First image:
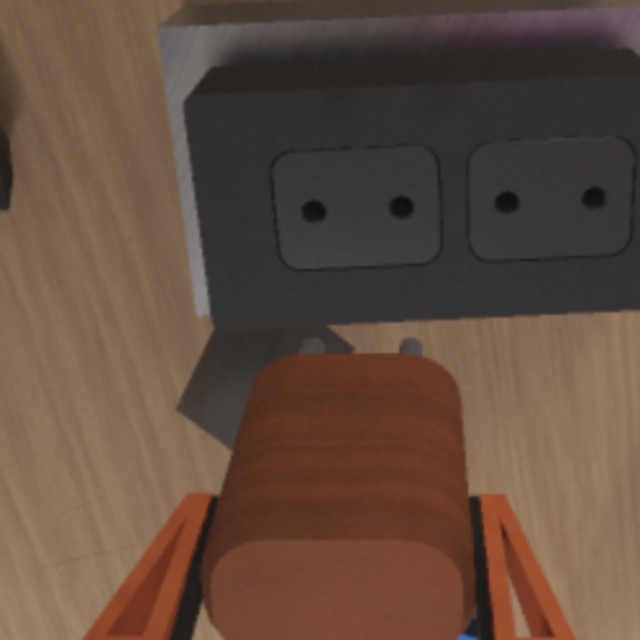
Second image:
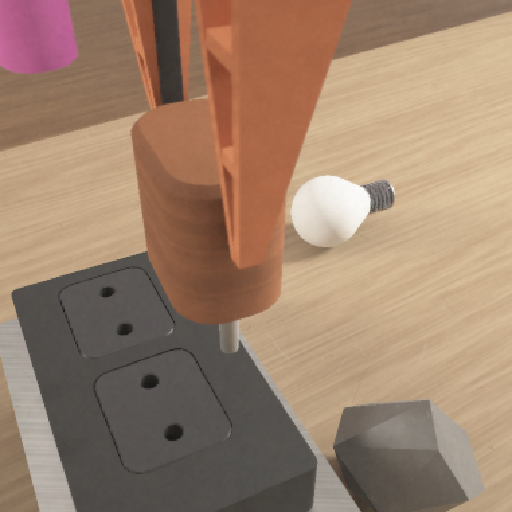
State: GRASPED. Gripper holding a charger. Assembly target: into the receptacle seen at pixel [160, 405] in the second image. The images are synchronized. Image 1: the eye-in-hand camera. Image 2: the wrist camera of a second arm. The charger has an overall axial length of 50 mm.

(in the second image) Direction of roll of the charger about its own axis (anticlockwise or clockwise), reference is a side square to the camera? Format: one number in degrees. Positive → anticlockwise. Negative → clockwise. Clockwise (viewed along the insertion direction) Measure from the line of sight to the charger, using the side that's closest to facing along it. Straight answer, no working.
19.1
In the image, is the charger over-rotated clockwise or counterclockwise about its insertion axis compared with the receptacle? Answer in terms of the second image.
clockwise
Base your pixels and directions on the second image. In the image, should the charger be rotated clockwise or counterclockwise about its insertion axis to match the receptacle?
counterclockwise
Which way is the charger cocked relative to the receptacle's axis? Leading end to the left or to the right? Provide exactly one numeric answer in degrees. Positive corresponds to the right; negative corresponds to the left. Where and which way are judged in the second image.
-1.2
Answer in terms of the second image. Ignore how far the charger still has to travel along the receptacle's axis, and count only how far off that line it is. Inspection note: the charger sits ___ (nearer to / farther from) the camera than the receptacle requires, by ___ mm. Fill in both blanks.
Farther from, 6 mm
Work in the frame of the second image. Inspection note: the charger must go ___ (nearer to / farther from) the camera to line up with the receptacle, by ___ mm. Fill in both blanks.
Nearer to, 6 mm
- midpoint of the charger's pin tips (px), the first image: (362, 345)
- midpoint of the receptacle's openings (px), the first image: (357, 209)
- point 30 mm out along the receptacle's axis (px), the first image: (349, 291)
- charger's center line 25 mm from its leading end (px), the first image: (352, 448)
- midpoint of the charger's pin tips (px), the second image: (215, 322)
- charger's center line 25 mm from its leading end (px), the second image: (211, 242)
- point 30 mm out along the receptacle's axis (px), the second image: (145, 323)
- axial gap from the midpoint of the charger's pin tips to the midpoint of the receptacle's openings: 0.022 m
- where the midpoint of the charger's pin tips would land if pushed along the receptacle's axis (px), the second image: (219, 381)
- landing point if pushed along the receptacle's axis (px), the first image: (366, 279)
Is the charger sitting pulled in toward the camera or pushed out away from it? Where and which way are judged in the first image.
Pushed out away from the camera, 17 mm.
